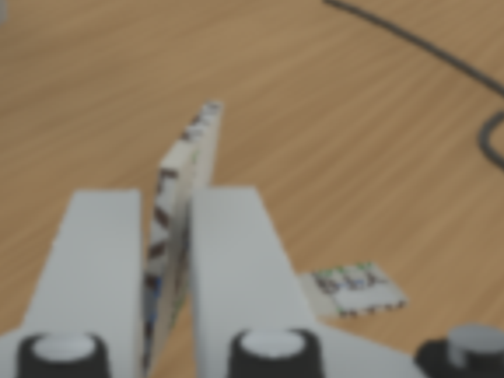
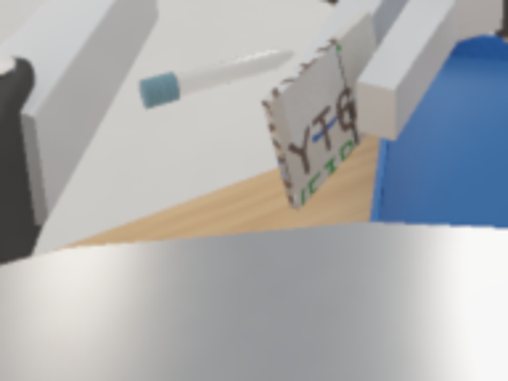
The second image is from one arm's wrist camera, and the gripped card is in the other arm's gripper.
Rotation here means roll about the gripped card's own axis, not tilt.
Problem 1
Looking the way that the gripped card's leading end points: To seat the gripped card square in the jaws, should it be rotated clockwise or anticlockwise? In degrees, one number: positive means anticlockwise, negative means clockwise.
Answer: +9.5
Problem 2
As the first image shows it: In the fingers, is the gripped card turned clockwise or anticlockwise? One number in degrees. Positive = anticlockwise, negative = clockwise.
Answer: -9.5
